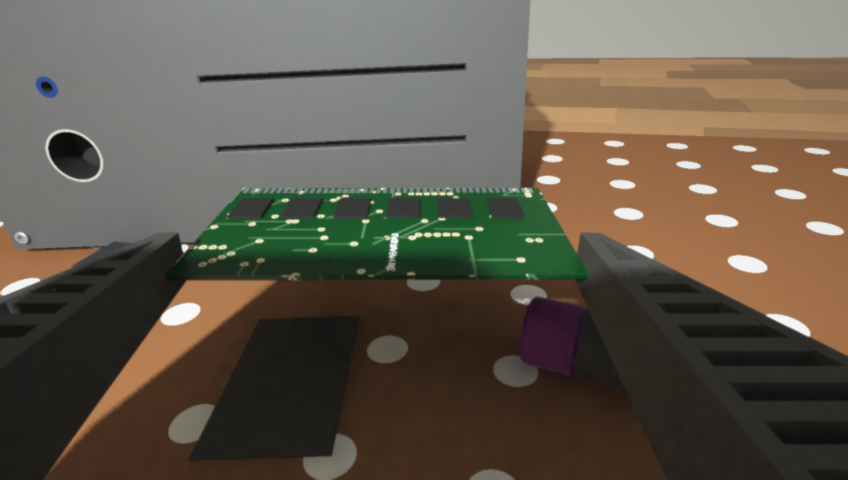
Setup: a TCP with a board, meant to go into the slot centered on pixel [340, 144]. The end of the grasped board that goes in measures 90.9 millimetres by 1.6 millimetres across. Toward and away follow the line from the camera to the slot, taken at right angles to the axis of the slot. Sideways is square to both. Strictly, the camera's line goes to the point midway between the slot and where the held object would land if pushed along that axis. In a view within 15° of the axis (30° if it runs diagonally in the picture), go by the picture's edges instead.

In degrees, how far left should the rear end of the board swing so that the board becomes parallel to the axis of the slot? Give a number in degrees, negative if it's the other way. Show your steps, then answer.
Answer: Leading end at [390, 190]
30 mm back along its center line: [383, 235]
If it were straight, that would be at [383, 234]
The difference has a component of 0.8 px right
At about 3.98 px/mm, that's 0.8 / 3.98 = 0.2 mm
Its rear end leans asin(0.2 / 30) = 0° that way
Answer: 0

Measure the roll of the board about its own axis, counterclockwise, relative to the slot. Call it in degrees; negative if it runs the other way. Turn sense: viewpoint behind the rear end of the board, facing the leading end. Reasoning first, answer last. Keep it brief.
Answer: Across its leading end, its midline runs from [249, 190] to [530, 189]
Matched to the slot, that would run from [251, 196] to [531, 184]
So it's rolled about 3° clockwise
Answer: -3
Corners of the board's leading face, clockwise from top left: [249, 188], [530, 187], [530, 192], [250, 192]
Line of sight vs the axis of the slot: 19°
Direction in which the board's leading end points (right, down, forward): [-0.01, -0.47, 0.88]
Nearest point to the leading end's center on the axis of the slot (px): [323, 175]
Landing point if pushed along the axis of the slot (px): [395, 157]
